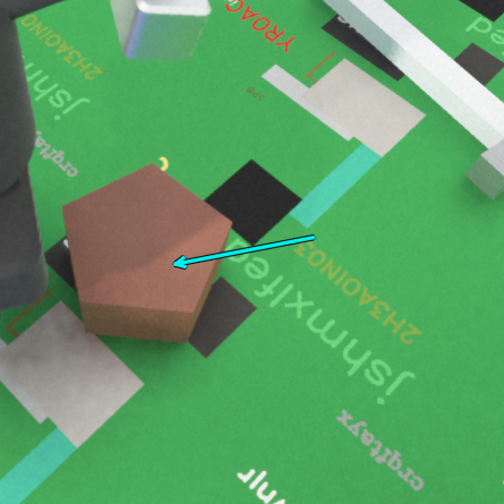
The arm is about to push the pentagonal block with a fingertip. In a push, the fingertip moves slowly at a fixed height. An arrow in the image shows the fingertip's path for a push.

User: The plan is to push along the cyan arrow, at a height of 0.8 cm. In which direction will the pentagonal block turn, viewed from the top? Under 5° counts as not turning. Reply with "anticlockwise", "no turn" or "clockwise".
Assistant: no turn
